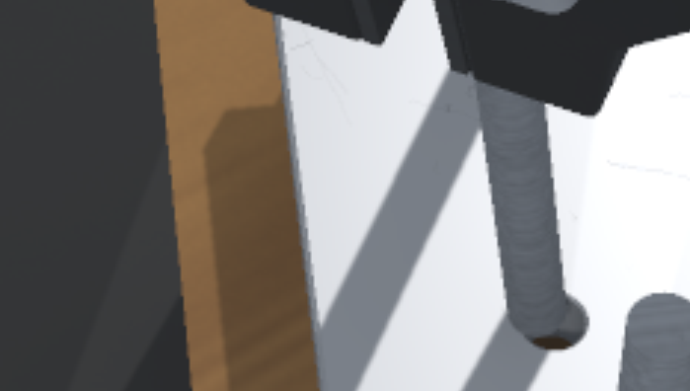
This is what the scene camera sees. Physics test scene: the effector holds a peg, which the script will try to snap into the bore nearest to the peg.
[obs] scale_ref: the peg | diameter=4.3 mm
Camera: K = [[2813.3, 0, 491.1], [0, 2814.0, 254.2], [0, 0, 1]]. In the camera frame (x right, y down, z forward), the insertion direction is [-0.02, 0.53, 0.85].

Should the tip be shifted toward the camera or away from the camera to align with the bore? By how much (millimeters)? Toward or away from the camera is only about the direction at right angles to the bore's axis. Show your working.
Tip at [537, 311], bore at [554, 321]
Gap along the axis ≈ 0.4 mm
Pushed straight in, it lands at [537, 313]
Its miss has a component of 6.2 px away from the camera
Scale that way ≈ 11.69 px/mm
Offset = 6.2 / 11.69 = 0.5 mm
So: toward, 0.5 mm
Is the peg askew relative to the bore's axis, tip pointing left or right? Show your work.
Tip at [537, 311]
20 mm back along its center line: [519, 165]
If it were straight, that would be at [548, 157]
The difference has a component of 28.1 px left
At about 14.88 px/mm, that's 28.1 / 14.88 = 1.9 mm
Its upper end leans asin(1.9 / 20) = 5° that way, so its tip points right
So: right
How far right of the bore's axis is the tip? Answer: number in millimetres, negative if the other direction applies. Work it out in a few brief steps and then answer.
Tip at [537, 311], bore at [554, 321]
Gap along the axis ≈ 0.4 mm
Pushed straight in, it lands at [537, 313]
Its miss has a component of 17.6 px left
Scale that way ≈ 13.64 px/mm
Offset = 17.6 / 13.64 = 1.3 mm
So: -1.3
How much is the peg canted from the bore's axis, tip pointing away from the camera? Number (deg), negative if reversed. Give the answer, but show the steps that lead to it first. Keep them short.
If it were straight, the peg would be seen about 31° from end-on
It's seen about 29° from end-on
Its upper end leans 31 - 29 = 2° toward the camera, so its tip points away from the camera
So: 2
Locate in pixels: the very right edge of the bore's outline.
[585, 323]
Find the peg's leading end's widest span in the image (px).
59 px
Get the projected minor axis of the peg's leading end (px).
51 px
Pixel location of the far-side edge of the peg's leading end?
[539, 285]
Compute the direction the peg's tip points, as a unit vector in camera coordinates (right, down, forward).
[0.07, 0.50, 0.86]
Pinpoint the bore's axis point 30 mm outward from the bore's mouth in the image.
[573, 81]
